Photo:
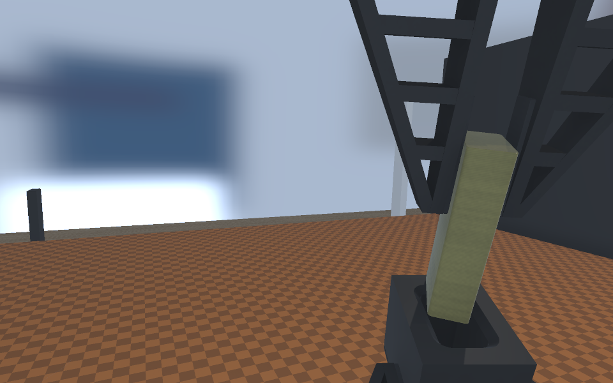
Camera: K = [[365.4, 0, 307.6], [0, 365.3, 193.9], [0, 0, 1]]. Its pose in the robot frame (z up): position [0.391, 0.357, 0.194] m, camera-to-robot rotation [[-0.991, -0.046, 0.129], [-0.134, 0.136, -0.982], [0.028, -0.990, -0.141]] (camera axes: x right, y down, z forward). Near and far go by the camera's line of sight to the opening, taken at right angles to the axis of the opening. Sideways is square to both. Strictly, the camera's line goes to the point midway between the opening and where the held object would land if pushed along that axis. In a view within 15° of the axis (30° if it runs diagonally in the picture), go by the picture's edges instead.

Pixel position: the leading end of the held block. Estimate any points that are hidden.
[445, 298]

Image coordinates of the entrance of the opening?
[452, 312]

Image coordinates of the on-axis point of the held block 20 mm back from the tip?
[461, 235]

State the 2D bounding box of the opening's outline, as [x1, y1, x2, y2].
[419, 288, 493, 341]

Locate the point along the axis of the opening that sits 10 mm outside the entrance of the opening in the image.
[458, 281]

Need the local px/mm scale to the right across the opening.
4.2

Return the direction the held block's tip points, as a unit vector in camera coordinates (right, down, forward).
[-0.06, 0.92, 0.39]

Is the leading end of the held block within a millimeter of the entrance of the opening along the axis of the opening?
yes

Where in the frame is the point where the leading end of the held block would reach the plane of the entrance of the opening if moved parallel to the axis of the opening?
[445, 300]

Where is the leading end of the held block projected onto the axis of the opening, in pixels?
[453, 311]

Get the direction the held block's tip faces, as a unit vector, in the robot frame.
[0.06, -0.25, -0.97]

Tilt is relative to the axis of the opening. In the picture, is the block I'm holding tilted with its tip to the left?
Yes

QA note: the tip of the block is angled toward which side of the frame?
Left

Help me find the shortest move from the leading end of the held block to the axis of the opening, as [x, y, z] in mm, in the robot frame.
[-1.0, 4.8, -1.3]

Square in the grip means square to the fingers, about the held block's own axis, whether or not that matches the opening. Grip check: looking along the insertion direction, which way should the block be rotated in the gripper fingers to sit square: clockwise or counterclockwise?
Counterclockwise

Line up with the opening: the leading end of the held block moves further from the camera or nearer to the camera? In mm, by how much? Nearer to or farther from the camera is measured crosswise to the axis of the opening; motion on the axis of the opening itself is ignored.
4.5 mm nearer

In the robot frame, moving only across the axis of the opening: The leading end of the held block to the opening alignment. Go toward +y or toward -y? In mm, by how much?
4.8 mm +y

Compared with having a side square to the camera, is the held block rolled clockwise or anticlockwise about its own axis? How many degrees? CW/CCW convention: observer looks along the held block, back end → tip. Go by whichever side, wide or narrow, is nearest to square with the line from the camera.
11.8 deg anticlockwise

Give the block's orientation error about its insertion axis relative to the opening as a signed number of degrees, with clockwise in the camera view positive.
15.2°

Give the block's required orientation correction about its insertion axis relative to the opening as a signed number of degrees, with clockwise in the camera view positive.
-15.2°
